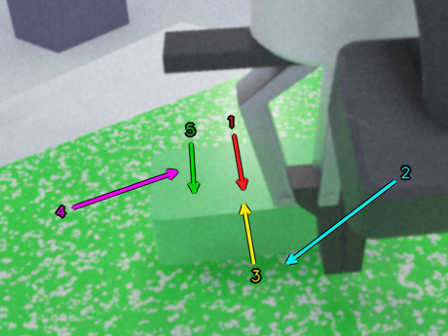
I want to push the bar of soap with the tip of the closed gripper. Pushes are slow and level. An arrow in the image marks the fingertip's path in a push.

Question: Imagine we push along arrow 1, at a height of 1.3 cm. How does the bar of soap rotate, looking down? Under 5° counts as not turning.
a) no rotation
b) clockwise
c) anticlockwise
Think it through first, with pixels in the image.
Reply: The push goes from [234, 135] to [243, 188].
In the image, it goes mostly down.
The center of mass is at [245, 197].
The push's line passes through the center of mass.
Pushing down, through the center of mass, slides it with almost no turn.
Answer: a
